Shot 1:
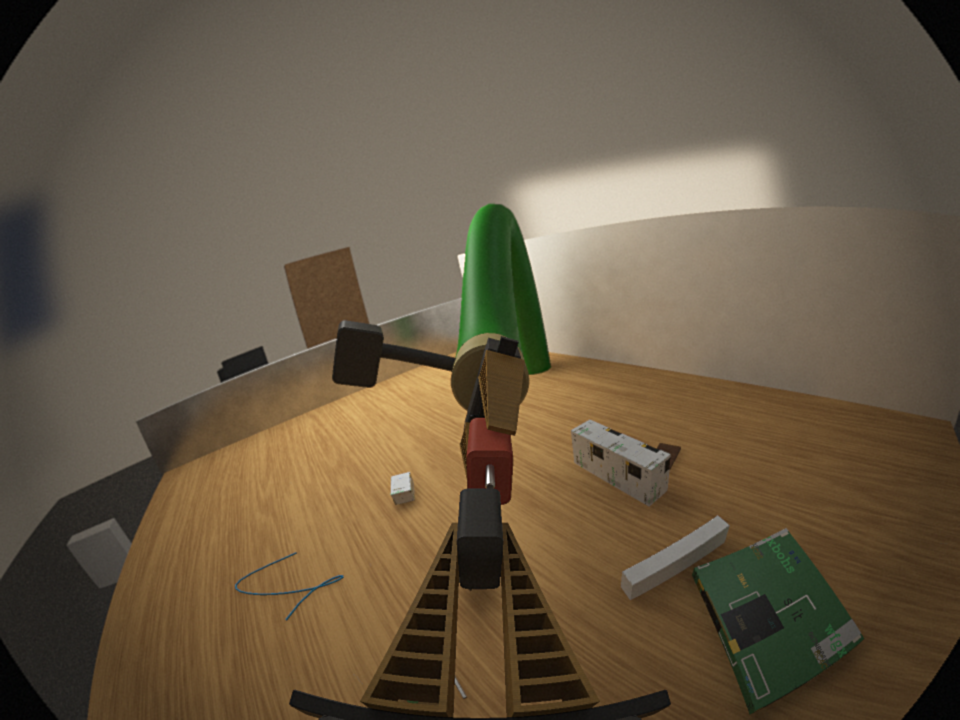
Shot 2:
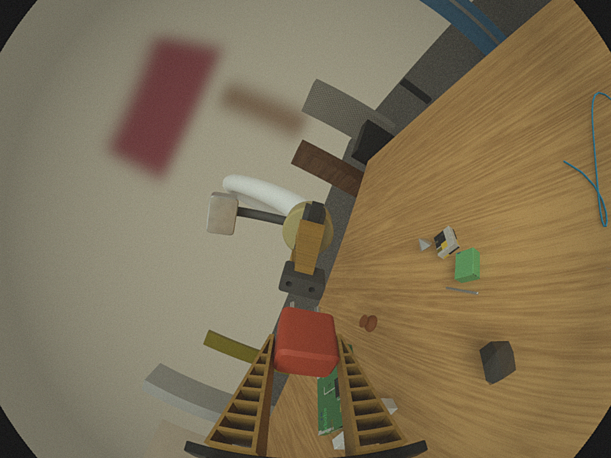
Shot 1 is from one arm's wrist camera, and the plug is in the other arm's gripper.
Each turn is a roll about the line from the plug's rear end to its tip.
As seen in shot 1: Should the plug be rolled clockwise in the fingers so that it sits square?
Yes

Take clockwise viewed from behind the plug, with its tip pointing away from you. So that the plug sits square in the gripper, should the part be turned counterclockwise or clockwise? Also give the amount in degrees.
14.9° counterclockwise

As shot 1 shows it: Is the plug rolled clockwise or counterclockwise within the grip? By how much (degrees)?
14.9° counterclockwise

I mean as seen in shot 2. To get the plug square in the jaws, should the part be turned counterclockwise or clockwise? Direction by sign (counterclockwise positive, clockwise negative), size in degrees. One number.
14.9
